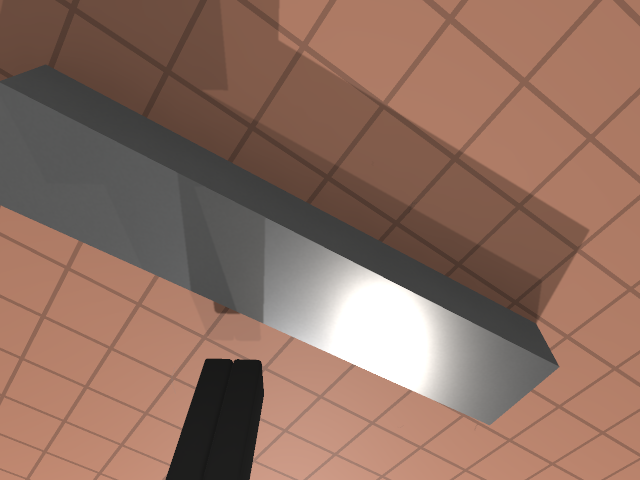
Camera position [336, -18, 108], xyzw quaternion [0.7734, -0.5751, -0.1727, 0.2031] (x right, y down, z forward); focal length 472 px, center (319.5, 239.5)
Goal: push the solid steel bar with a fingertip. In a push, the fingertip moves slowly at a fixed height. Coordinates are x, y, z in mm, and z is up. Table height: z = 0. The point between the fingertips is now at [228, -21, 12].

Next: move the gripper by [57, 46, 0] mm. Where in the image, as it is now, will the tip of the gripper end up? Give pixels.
[76, 155]

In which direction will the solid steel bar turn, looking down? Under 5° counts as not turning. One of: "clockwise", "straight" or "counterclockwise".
clockwise
